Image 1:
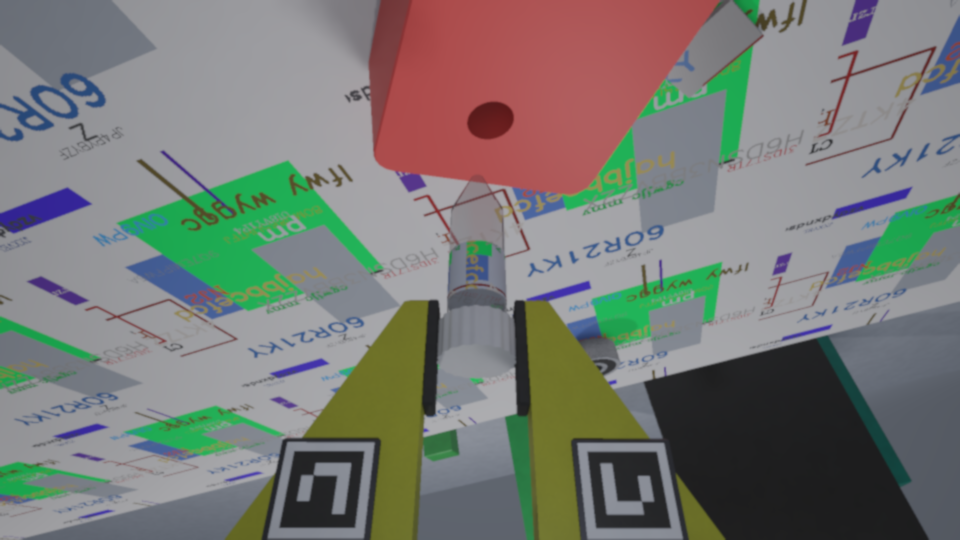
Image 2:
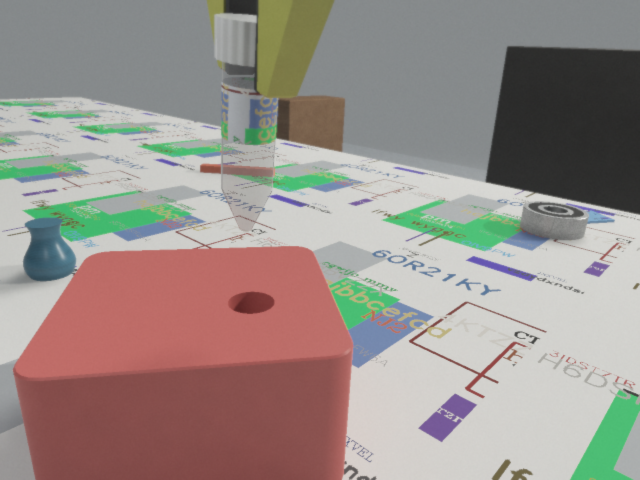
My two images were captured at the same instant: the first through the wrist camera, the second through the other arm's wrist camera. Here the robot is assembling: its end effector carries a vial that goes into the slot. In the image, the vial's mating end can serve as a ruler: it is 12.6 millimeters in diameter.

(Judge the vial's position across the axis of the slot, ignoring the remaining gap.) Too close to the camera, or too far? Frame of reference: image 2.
Too close.

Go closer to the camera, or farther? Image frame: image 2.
Farther.

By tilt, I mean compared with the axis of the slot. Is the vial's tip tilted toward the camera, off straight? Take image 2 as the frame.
No.

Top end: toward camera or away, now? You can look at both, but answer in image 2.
toward

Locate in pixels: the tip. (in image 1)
[477, 178]

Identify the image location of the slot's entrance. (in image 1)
[490, 121]

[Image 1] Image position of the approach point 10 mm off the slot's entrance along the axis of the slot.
[496, 145]

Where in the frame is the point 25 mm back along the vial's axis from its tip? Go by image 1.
[477, 259]

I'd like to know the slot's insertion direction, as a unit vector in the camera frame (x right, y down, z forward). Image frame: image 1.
[-0.15, -0.82, 0.55]

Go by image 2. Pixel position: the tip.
[245, 228]

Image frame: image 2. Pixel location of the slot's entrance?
[251, 302]

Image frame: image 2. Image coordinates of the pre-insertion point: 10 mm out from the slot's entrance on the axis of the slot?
[251, 271]

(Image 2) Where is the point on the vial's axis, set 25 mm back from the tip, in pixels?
[248, 135]

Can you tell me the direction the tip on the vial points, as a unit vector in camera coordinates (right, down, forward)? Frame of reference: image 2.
[-0.11, 0.88, 0.47]

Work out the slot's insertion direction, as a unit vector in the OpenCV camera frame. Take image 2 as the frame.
[-0.05, 0.94, 0.34]

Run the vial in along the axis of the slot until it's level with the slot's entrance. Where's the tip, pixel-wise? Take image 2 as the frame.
[246, 317]

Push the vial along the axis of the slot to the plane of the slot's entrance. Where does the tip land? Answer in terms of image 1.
[463, 110]
